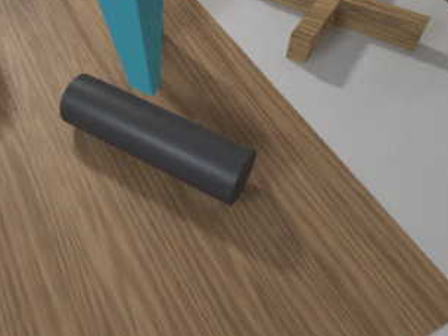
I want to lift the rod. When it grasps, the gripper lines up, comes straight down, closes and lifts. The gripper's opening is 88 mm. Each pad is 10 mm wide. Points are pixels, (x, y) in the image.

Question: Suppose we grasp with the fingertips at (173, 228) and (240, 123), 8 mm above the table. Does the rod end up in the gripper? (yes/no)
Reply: yes
